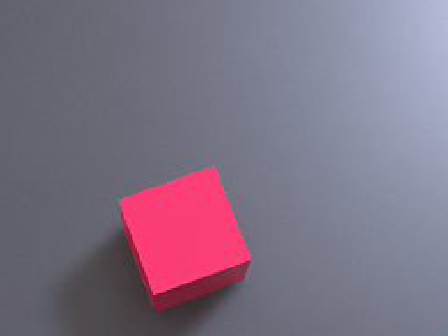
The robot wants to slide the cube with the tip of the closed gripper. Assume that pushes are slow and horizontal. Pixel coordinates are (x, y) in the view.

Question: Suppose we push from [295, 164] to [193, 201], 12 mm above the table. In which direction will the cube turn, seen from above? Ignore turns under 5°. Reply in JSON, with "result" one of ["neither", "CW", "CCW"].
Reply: {"result": "CCW"}
